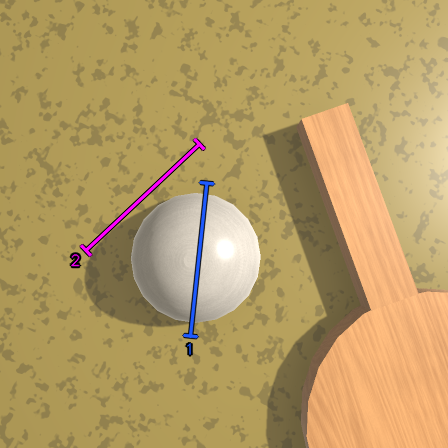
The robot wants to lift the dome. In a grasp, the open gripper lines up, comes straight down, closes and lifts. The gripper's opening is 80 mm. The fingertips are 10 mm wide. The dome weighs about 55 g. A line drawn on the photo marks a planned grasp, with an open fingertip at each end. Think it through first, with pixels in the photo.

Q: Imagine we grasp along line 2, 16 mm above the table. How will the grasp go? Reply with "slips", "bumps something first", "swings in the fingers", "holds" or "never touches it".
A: Open fingertips: [86, 250] and [199, 144]
Way in: clear.
Between the pads: nothing. They close 5 mm to the side of it.
Answer: never touches it
